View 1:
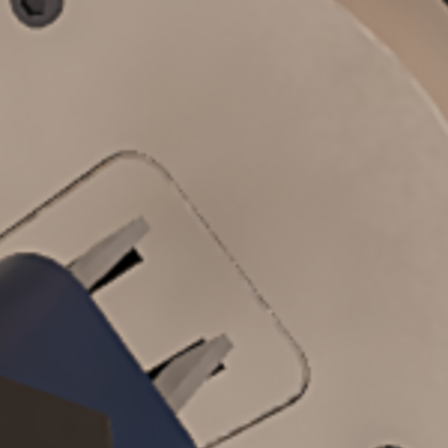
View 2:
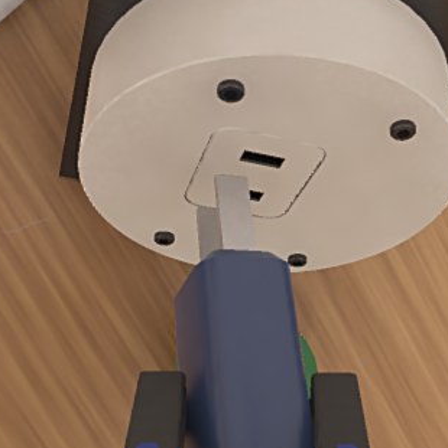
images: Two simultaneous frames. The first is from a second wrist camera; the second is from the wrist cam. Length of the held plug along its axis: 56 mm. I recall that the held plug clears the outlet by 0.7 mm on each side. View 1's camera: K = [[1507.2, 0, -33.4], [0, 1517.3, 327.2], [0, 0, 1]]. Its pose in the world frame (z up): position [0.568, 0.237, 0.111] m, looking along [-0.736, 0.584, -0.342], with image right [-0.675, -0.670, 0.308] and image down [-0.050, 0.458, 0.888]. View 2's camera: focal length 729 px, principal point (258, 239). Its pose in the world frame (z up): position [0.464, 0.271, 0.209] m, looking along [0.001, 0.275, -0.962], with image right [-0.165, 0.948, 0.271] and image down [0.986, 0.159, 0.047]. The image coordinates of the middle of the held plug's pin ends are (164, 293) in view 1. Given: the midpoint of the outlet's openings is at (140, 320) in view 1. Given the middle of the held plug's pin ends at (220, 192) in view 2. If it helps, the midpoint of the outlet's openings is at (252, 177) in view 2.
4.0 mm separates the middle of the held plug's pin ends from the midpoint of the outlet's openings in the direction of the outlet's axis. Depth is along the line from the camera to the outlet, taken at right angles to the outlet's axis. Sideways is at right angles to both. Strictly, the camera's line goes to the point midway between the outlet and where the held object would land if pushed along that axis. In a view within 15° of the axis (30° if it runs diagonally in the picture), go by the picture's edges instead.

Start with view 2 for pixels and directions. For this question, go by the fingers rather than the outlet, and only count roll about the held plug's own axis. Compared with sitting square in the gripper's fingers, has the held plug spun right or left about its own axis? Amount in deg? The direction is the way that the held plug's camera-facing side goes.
Right, 19.0°

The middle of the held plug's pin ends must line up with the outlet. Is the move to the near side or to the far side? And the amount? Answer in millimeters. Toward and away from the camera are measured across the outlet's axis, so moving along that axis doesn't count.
0 mm

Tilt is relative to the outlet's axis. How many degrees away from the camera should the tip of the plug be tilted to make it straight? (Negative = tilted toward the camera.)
3.7°

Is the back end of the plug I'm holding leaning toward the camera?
No.

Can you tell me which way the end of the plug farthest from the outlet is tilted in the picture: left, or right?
Right

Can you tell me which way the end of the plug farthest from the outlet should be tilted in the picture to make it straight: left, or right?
Left

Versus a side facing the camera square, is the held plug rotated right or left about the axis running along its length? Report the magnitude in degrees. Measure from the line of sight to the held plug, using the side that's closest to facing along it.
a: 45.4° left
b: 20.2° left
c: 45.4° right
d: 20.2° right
d

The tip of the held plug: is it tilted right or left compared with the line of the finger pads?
Left
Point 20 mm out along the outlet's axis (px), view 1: (63, 419)
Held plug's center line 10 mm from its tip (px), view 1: (114, 345)
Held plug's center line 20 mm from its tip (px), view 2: (230, 285)
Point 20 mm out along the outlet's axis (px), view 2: (251, 264)
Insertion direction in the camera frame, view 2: [0.00, -0.87, 0.50]
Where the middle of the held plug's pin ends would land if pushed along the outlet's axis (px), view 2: (221, 176)
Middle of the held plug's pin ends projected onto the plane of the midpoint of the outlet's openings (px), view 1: (177, 275)
